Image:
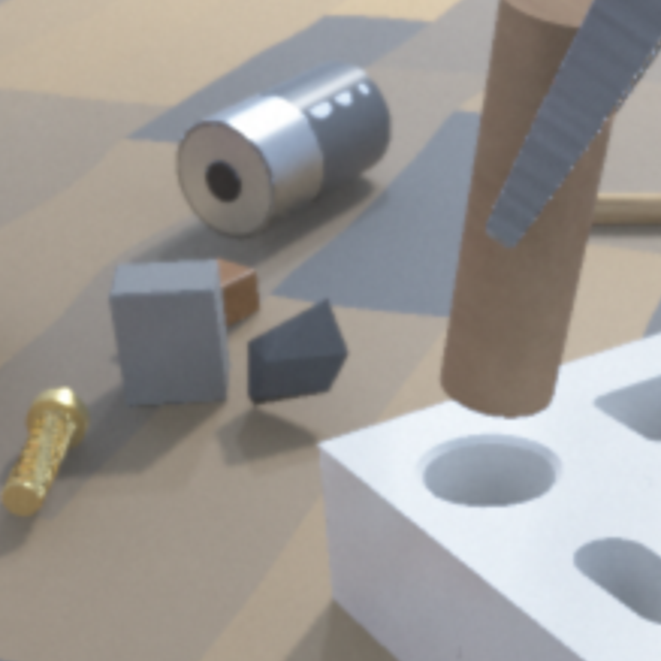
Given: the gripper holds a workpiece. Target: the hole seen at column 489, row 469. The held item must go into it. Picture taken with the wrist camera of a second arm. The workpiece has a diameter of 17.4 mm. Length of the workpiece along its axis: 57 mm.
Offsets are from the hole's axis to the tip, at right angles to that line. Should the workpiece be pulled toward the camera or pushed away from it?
pushed

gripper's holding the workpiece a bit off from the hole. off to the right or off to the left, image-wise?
to the right

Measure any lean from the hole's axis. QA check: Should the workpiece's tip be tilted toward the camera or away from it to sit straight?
The tip should be tilted 5.7° toward the camera.

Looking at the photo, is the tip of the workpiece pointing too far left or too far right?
It's pointing too far left.

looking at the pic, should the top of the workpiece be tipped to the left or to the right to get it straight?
left
